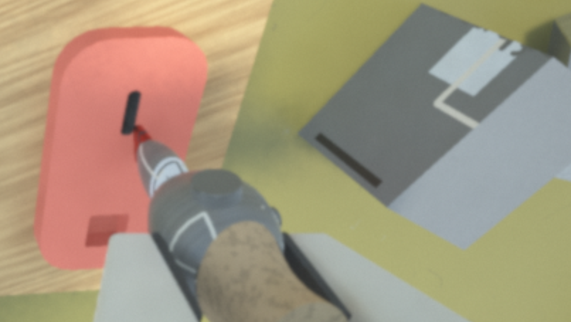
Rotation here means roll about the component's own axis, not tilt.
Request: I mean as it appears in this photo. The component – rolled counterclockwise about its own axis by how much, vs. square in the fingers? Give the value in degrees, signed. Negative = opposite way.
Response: 13
